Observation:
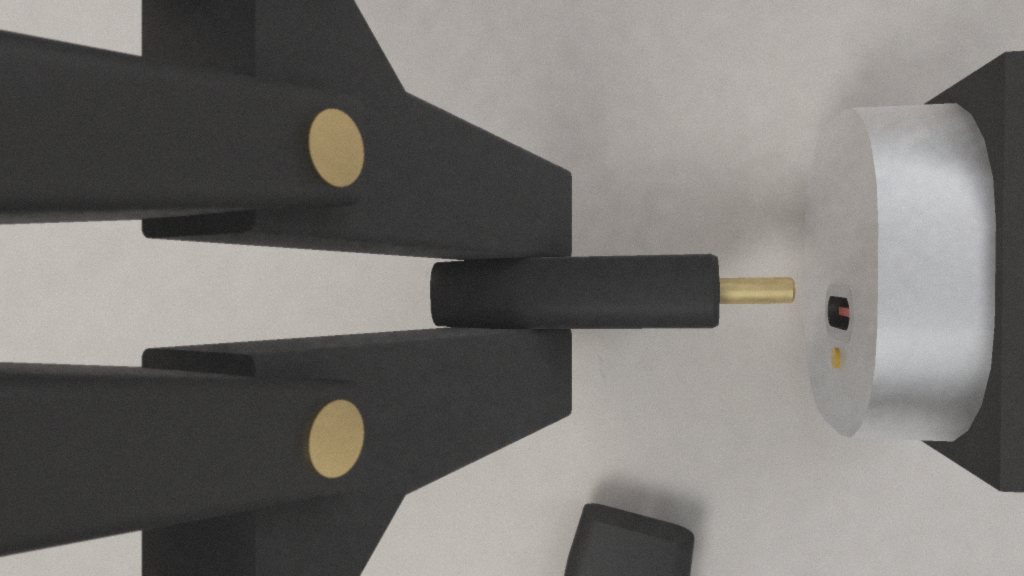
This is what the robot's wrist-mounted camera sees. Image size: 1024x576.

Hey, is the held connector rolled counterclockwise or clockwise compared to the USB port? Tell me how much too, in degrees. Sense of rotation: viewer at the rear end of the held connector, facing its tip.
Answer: 2° counterclockwise
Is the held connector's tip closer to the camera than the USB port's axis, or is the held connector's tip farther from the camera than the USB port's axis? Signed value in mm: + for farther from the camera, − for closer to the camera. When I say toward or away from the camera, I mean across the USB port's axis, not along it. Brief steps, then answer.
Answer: Tip at x=788, y=290, USB port at x=838, y=312
Gap along the axis ≈ 4.2 mm
Pushed straight in, it lands at x=834, y=290
Its miss has a component of 4.0 px farther from the camera
Scale that way ≈ 2.46 px/mm
Offset = 4.0 / 2.46 = 1.6 mm
Answer: 1.6
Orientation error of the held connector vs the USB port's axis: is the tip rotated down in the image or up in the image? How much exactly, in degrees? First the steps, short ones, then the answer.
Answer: Tip at x=788, y=290
30 mm back along its center line: x=489, y=293
If it were straight, that would be at x=489, y=290
The difference has a component of 3.2 px down in the image
At about 9.45 px/mm, that's 3.2 / 9.45 = 0.3 mm
Its rear end leans asin(0.3 / 30) = 1° that way, so its tip points up in the image
Answer: 1° up
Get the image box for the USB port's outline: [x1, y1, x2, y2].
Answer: [828, 295, 849, 330]
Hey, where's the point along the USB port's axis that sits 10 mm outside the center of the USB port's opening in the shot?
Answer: x=728, y=312
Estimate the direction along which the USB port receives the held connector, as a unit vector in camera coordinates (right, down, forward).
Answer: [0.98, 0.00, -0.19]
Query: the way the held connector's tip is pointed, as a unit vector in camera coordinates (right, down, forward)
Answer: [0.98, -0.01, -0.20]
